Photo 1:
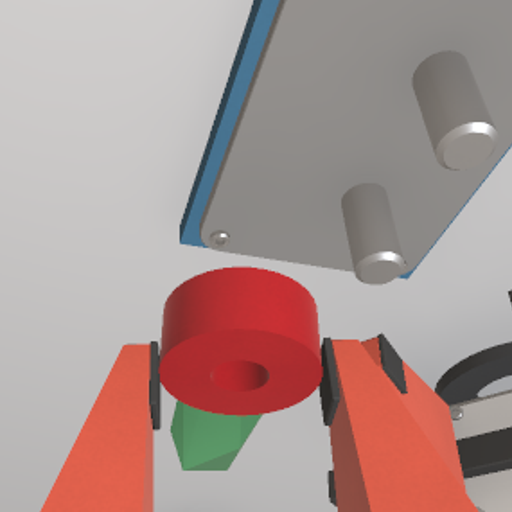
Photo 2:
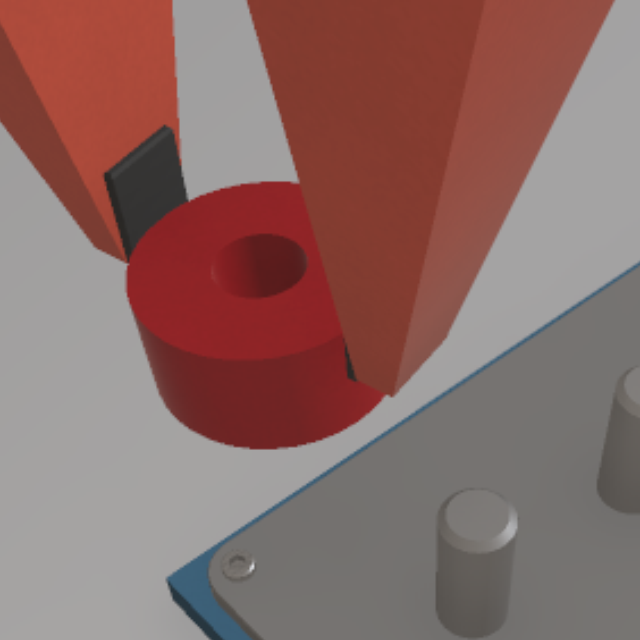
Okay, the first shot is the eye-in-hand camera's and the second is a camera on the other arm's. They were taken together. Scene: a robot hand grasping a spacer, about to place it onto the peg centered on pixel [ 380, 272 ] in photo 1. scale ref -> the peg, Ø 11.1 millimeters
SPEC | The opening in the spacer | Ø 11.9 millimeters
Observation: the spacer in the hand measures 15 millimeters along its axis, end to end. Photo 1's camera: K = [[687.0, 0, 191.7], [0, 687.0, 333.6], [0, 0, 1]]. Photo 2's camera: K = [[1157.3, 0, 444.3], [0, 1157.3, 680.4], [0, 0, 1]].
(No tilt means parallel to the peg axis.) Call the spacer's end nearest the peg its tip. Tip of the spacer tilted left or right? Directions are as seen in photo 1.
Right
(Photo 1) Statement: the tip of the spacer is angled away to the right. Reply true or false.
true
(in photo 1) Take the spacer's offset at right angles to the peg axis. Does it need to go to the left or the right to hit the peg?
right
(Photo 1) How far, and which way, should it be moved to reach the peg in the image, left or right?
31.4 mm right
